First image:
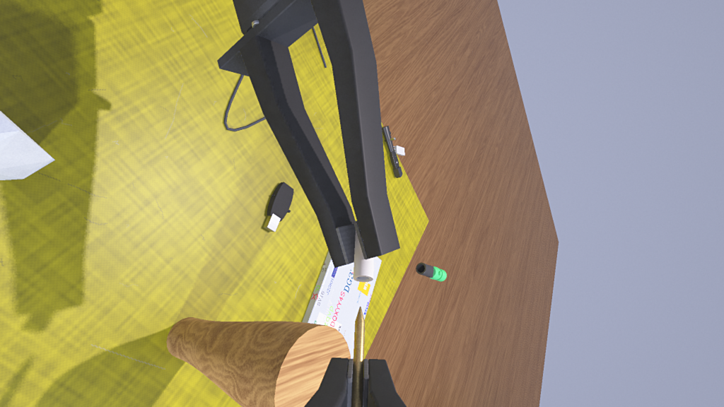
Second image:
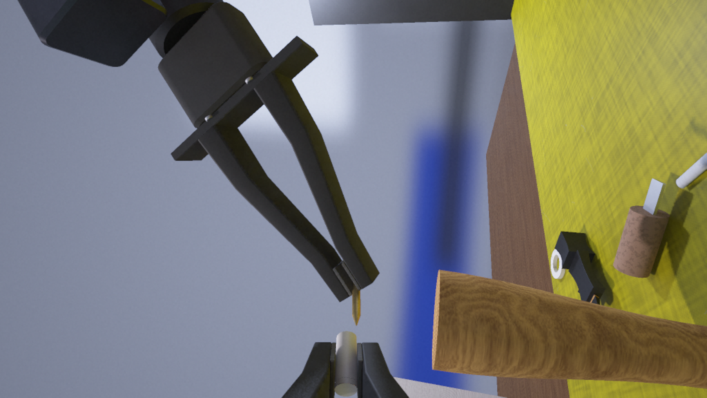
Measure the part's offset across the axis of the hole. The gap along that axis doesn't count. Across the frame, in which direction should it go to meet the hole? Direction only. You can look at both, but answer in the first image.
right

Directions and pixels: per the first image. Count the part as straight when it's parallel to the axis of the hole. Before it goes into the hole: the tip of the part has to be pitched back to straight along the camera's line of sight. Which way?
Away from the lens

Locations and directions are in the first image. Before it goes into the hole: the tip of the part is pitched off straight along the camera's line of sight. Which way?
Toward the lens

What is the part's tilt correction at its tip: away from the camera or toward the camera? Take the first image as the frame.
The tip needs 2° away from the camera.

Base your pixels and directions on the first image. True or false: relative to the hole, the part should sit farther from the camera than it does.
False

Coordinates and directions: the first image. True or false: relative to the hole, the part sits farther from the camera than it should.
True
